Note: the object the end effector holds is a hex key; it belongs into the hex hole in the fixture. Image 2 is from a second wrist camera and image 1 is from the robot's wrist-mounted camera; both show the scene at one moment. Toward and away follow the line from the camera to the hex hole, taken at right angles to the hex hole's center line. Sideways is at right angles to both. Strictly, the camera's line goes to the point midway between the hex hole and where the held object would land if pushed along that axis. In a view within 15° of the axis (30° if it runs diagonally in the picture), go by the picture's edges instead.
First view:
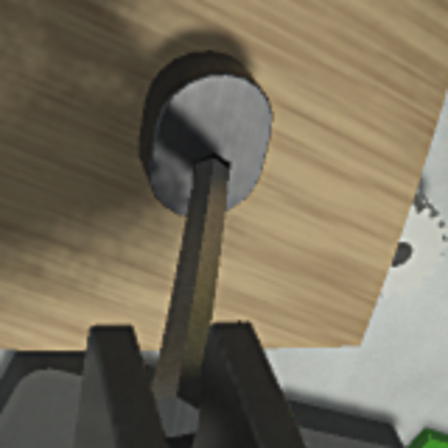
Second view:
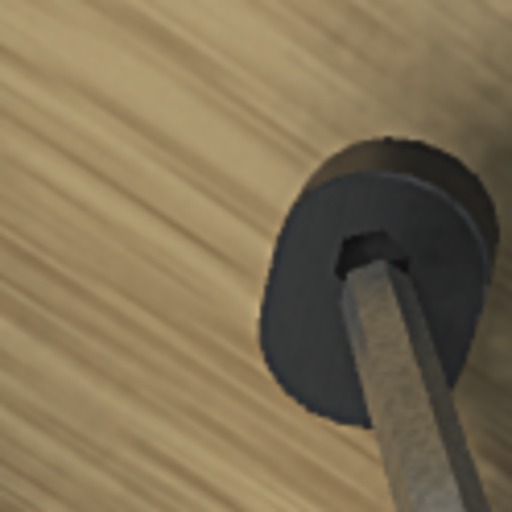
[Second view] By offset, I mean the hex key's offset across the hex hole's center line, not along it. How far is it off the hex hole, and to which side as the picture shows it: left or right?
1.0 mm to the right

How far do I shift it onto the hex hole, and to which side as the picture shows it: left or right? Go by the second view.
1.0 mm to the left

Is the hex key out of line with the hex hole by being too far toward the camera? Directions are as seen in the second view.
No

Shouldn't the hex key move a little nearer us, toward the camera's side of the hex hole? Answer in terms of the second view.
Yes

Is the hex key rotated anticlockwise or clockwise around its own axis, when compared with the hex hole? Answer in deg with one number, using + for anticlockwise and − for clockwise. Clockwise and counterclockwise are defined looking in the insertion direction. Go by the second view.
2

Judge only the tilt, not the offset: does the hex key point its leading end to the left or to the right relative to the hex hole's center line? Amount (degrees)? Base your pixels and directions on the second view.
19° left

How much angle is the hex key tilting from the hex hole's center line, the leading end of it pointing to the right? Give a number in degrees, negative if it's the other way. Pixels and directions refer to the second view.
-19
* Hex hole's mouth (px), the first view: [211, 172]
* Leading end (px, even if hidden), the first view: [211, 174]
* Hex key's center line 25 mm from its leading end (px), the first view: [199, 256]
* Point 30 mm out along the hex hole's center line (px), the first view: [264, 279]
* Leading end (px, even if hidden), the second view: [374, 288]
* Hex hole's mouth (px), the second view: [372, 265]
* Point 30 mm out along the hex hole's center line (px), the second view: [303, 437]
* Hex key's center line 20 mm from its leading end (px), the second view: [413, 416]
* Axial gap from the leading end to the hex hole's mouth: 2.5 mm
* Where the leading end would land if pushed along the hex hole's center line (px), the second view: [379, 277]
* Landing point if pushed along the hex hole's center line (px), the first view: [207, 166]

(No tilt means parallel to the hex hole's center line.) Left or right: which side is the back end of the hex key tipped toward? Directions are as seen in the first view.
Left

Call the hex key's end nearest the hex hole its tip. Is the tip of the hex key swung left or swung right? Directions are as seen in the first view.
It's swung right.
